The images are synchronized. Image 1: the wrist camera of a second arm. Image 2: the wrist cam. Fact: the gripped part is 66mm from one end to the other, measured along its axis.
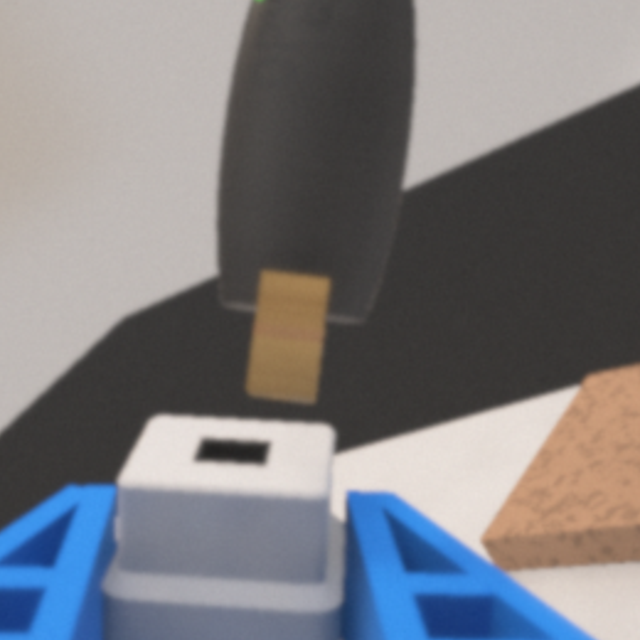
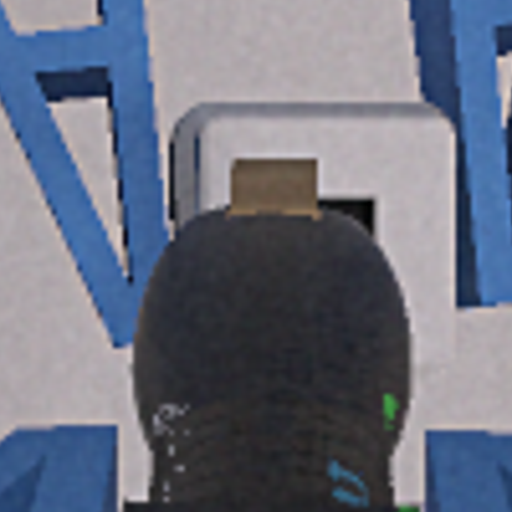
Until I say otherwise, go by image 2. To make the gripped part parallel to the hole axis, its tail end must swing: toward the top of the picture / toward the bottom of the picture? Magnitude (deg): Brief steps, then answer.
Tip at (274, 196)
30 mm back along its center line: (272, 378)
If it were straight, that would be at (313, 194)
The difference has a component of 185.1 px toward the bottom of the picture
At about 17.27 px/mm, that's 185.1 / 17.27 = 10.7 mm
Its tail end leans asin(10.7 / 30) = 21° that way, so its tip points toward the top of the picture
So: 21 degrees up

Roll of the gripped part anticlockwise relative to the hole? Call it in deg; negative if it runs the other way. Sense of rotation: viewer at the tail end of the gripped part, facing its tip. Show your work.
Across its tip, its midline runs from (232, 196) to (316, 197)
Matched to the hole, that would run from (232, 196) to (316, 197)
So it's rolled about 0°
So: 0

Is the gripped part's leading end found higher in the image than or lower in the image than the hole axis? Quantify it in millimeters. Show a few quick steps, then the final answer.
Tip at (274, 196), hole at (329, 243)
Gap along the axis ≈ 6.6 mm
Pushed straight in, it lands at (267, 197)
Its miss has a component of 46.6 px toward the top of the picture
Scale that way ≈ 13.77 px/mm
Offset = 46.6 / 13.77 = 3.4 mm
So: 3.4 mm higher

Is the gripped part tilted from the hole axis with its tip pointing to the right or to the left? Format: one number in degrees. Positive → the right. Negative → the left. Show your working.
Tip at (274, 196)
30 mm back along its center line: (272, 378)
If it were straight, that would be at (313, 194)
The difference has a component of 38.7 px to the left
At about 17.21 px/mm, that's 38.7 / 17.21 = 2.2 mm
Its tail end leans asin(2.2 / 30) = 4° that way, so its tip points to the right
So: 4

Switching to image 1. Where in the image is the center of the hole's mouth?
(233, 451)

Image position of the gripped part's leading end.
(281, 397)

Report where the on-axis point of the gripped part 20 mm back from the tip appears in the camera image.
(310, 176)

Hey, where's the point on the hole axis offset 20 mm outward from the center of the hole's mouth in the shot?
(238, 238)

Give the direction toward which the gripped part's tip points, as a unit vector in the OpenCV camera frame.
[-0.13, 0.99, -0.06]

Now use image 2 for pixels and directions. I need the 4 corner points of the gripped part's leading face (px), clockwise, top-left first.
(232, 156), (316, 157), (315, 236), (231, 235)

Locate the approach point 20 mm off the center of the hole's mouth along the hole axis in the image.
(359, 248)

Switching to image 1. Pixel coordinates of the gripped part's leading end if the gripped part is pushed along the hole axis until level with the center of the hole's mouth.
(278, 467)

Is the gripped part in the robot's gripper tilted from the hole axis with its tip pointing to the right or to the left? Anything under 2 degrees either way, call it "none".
Left
